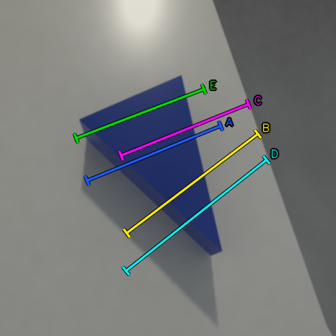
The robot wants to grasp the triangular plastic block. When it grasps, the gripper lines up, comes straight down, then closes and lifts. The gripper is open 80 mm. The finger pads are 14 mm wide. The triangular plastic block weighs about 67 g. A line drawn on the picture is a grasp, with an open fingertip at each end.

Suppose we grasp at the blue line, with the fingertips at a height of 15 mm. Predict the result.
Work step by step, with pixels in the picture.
Open fingertips: (87, 180) and (220, 125)
Way in: clear.
The fingers overlap it by 11 mm from their tips.
Width at the pads: 45 mm
Once gripped, the pads press on it about 20° from head-on.
Weight: about 67 g
Center of mass: (157, 151), 1 mm horizontally from the middle of where it's gripped
The pads can hold that.
Answer: It's held firmly, and lifts cleanly.
